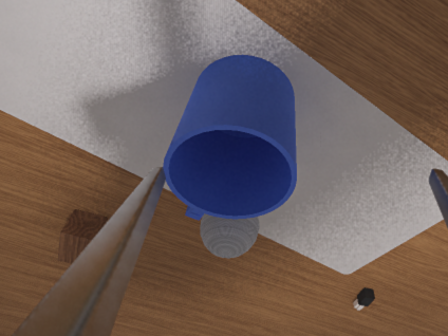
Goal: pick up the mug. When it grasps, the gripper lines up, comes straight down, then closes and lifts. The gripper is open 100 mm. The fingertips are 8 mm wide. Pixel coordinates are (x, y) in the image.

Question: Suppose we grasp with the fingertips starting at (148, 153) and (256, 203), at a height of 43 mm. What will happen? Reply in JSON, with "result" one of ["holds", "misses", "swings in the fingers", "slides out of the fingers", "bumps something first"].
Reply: {"result": "holds"}
